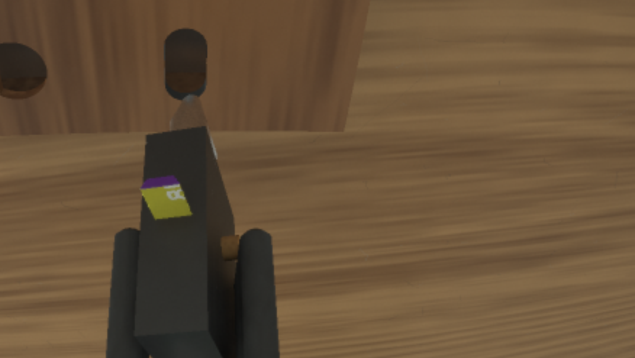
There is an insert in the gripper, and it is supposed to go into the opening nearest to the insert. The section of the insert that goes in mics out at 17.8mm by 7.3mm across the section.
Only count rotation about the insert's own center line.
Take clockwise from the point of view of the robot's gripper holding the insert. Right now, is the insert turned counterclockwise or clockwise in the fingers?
Counterclockwise

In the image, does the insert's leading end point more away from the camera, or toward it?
Away
